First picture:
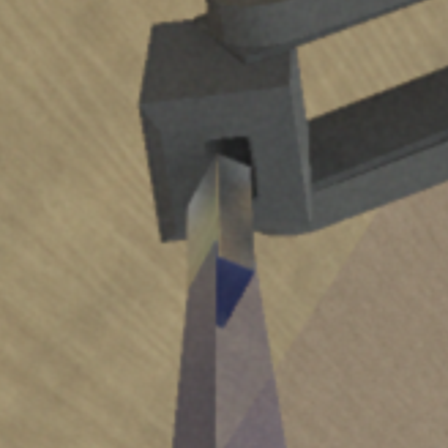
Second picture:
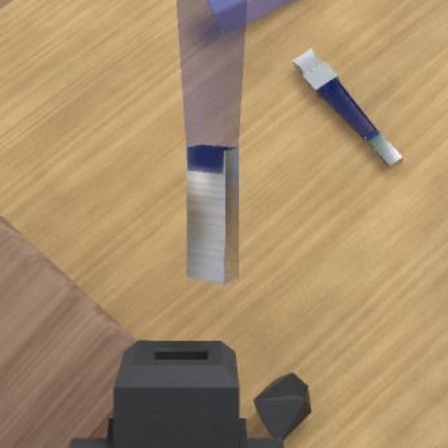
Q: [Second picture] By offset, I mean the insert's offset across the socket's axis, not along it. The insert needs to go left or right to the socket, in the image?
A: Left
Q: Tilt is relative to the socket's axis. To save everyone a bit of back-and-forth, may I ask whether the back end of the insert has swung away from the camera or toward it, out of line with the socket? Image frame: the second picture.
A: Toward
